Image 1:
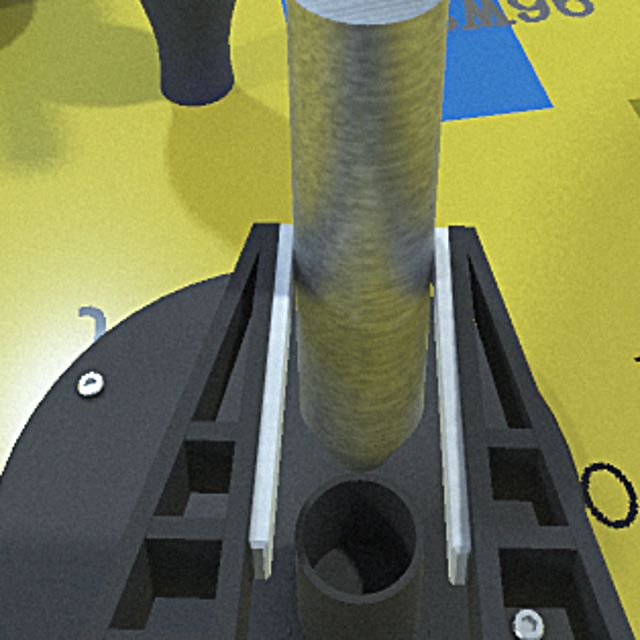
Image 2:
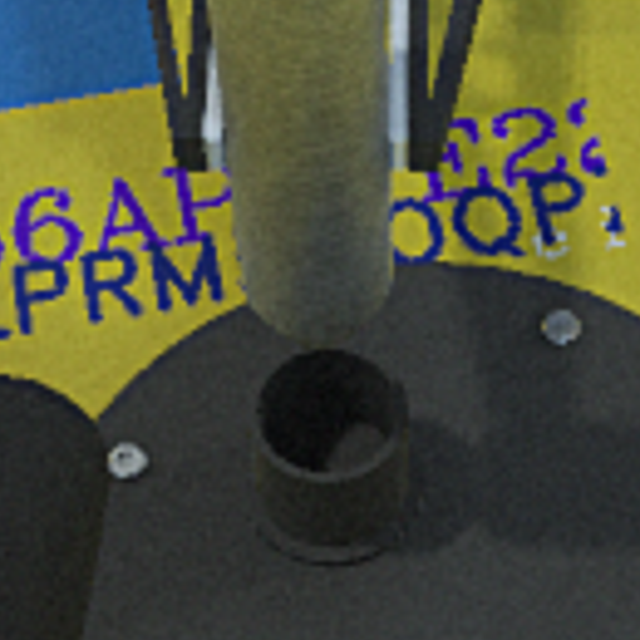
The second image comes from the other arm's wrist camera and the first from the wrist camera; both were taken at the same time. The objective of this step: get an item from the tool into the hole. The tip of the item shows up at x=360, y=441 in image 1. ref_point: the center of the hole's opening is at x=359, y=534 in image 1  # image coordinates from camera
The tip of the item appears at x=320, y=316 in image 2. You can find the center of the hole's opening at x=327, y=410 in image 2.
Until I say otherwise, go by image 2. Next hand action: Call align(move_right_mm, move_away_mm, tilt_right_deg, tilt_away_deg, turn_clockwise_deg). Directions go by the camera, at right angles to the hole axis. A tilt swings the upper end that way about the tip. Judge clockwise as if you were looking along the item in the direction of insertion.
align(0.0, 0.0, 0, 0, 0)
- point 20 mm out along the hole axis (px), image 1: x=360, y=456
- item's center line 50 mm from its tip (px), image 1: x=364, y=185
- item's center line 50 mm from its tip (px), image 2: x=301, y=66
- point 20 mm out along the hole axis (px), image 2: x=321, y=330
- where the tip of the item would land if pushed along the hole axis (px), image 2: x=327, y=410
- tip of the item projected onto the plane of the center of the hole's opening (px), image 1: x=359, y=534
